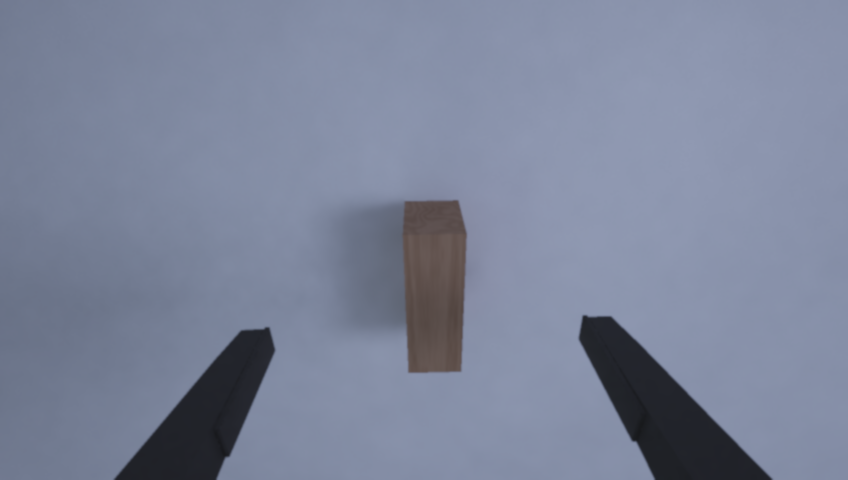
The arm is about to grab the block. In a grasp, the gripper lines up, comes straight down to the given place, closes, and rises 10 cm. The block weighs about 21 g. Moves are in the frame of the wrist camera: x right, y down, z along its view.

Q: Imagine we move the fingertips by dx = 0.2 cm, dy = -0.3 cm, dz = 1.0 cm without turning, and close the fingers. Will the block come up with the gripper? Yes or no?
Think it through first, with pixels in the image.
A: Open fingertips: [290, 323] and [575, 312]
Their height above the table: 3.5 cm
Way in: clear.
Between the pads: nothing. They close 0.6 cm short of it.
Answer: No

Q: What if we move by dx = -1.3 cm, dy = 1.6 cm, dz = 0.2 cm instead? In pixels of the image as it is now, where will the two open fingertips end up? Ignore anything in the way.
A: [236, 387] and [537, 375]

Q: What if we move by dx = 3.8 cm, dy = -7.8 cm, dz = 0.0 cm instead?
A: [394, 89] and [701, 78]

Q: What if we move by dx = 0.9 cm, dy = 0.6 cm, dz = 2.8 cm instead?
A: [322, 336] and [574, 326]

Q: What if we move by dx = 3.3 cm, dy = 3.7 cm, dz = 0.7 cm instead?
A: [382, 446] and [674, 435]

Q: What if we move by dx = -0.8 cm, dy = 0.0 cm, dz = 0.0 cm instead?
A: [246, 338] and [553, 326]

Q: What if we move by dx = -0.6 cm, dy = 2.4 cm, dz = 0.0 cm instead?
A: [255, 416] and [562, 404]

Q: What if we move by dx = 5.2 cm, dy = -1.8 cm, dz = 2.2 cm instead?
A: [438, 274] and [700, 264]

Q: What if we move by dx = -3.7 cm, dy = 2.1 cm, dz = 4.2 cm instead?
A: [221, 365] and [453, 356]
